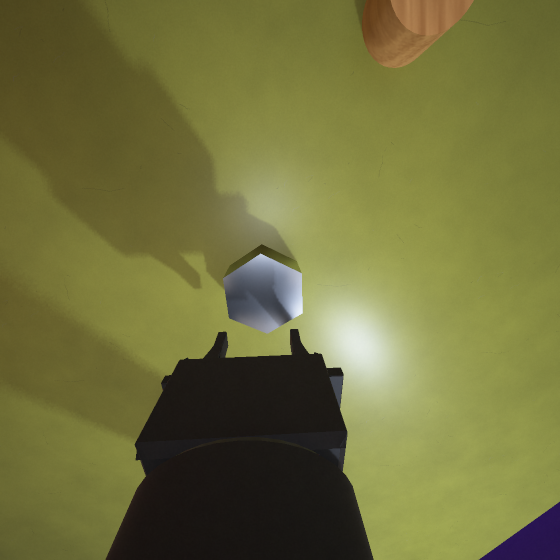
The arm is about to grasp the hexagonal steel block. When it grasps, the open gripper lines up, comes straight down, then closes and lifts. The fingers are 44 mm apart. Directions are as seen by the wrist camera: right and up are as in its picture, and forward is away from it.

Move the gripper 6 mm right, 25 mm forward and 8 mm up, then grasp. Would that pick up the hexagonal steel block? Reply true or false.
false

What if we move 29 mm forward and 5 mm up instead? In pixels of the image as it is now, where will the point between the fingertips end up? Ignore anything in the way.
(262, 322)

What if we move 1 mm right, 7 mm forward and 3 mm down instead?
(261, 338)

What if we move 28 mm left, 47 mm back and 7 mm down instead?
(194, 373)

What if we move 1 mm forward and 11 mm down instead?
(259, 352)
